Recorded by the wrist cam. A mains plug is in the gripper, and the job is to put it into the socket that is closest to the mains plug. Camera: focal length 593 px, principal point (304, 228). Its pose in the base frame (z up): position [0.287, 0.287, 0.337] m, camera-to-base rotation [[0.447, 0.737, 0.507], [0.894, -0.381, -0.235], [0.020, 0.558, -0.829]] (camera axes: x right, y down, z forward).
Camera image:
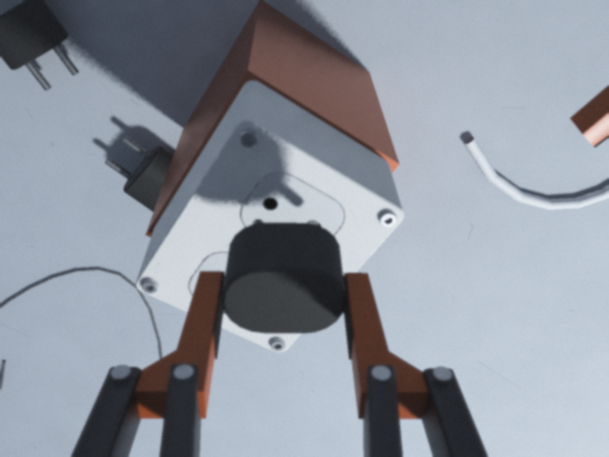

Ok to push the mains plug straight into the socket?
Not yet. Twist the mains plug 31.9° clockwise, as seen from its back end. Shift the mains plug 2.6 mm right and 1.4 mm to the far side. Then push it straight in.

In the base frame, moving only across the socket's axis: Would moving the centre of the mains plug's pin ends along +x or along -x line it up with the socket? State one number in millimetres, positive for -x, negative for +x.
-2.5

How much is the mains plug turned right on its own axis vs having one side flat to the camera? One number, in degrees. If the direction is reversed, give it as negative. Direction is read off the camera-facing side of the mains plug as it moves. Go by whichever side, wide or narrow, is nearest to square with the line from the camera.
-0.2

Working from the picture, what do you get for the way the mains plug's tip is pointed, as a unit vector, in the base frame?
[0.00, 0.00, -1.00]

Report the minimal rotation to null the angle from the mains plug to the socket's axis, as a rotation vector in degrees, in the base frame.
[0, 0, 0]

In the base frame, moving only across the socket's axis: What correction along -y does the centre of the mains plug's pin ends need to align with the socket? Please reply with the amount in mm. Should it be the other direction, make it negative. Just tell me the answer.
-1.6

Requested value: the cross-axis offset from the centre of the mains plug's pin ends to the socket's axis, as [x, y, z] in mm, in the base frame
[2.5, 1.6, 0.0]

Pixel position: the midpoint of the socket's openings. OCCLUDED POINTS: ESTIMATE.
(292, 216)

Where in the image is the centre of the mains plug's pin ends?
(285, 223)

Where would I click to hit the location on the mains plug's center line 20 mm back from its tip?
(284, 257)

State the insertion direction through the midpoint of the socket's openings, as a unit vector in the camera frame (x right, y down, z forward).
[-0.02, -0.56, 0.83]

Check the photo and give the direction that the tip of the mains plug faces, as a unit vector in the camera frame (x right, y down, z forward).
[-0.02, -0.56, 0.83]

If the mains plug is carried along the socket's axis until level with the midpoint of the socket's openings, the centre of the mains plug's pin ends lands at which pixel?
(285, 212)

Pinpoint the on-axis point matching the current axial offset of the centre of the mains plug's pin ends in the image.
(292, 227)

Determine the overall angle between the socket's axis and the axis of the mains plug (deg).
0.2

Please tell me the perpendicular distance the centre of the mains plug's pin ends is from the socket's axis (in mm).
3.0
